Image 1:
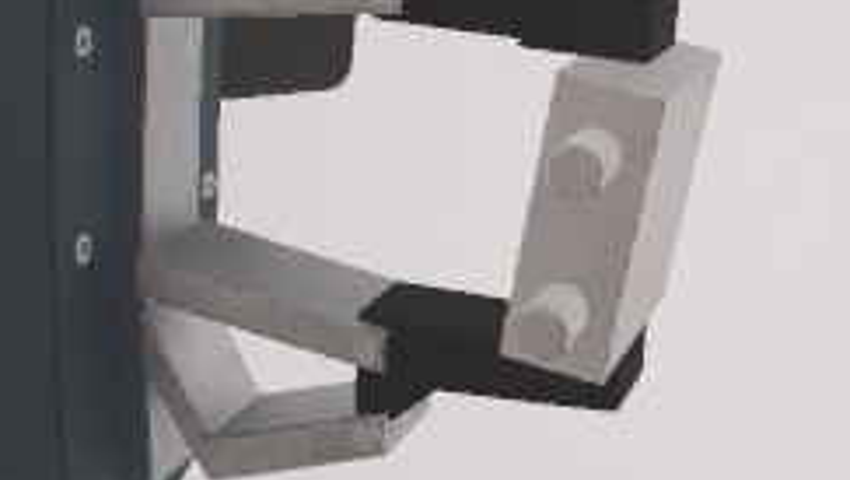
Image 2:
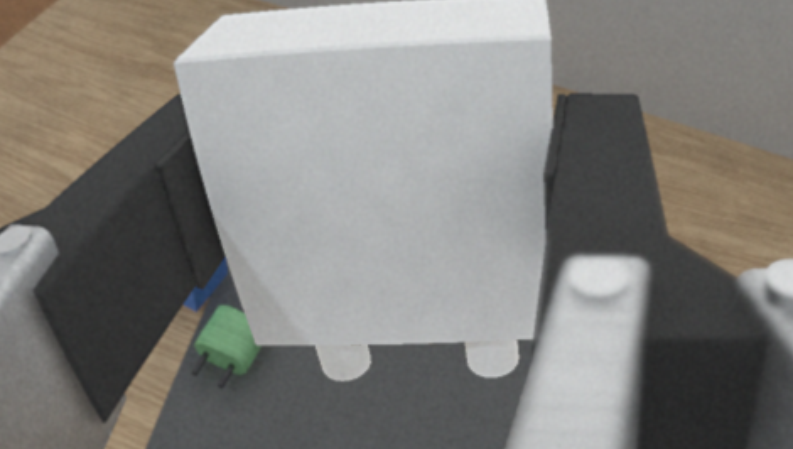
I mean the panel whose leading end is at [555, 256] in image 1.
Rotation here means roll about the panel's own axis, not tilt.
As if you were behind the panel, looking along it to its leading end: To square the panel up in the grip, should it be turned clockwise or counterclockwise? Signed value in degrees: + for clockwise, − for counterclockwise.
7
